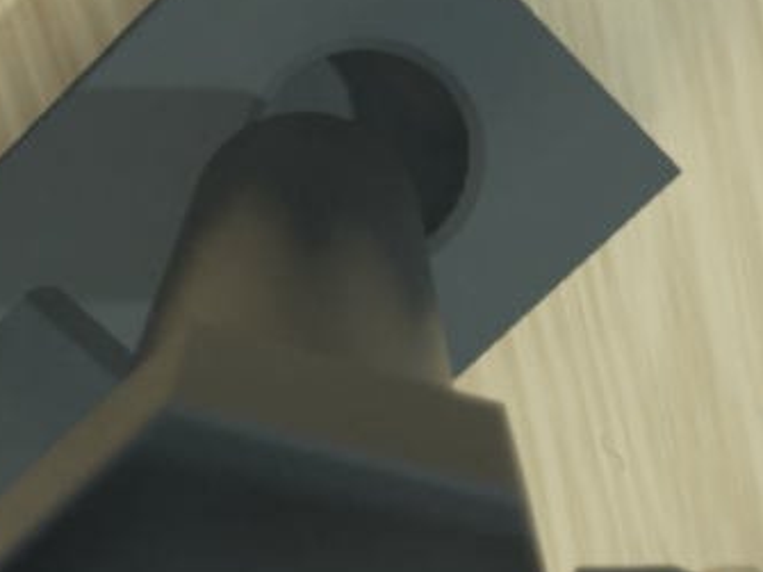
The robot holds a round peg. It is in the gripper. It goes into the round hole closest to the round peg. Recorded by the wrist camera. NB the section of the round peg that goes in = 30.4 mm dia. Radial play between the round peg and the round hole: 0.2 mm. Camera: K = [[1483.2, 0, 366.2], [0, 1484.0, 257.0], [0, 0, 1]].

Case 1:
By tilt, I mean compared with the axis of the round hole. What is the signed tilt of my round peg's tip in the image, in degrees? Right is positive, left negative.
2°

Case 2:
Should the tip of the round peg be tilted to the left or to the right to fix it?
The tip should be tilted to the left.

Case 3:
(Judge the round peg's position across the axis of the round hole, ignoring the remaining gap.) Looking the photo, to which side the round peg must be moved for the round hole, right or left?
Right

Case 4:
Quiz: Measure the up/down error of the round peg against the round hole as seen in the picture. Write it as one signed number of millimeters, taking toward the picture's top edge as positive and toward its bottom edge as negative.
-4.8 mm
